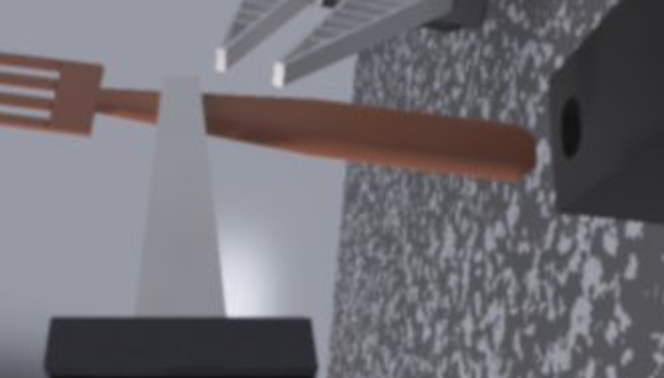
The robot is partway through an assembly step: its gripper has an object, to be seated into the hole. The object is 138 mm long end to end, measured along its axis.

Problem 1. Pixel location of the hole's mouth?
(570, 127)
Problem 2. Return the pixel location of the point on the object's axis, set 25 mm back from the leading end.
(421, 140)
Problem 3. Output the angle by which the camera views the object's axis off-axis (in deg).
69 deg
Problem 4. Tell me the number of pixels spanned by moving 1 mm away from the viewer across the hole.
1.8
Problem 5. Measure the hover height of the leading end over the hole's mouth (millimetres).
10.8 mm
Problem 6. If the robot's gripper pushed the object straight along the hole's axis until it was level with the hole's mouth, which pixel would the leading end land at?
(580, 159)
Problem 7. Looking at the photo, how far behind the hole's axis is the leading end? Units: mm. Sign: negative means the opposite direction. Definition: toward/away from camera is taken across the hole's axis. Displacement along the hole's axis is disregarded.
-7.5
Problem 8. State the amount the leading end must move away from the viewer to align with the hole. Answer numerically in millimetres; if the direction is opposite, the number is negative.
+7.5
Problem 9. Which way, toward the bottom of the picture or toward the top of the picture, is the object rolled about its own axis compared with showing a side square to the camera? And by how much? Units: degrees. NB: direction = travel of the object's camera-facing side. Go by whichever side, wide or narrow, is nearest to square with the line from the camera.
Up, 29 deg
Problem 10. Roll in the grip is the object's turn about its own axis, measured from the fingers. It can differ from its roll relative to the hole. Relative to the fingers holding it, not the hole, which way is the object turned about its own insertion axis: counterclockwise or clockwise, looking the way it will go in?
Clockwise
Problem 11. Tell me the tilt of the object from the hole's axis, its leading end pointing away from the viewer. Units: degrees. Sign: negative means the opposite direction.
+1
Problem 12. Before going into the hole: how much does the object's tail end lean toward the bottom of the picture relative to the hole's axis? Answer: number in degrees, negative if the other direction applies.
-1
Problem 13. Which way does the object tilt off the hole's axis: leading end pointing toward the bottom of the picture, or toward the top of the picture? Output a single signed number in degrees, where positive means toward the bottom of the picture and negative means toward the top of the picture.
+1
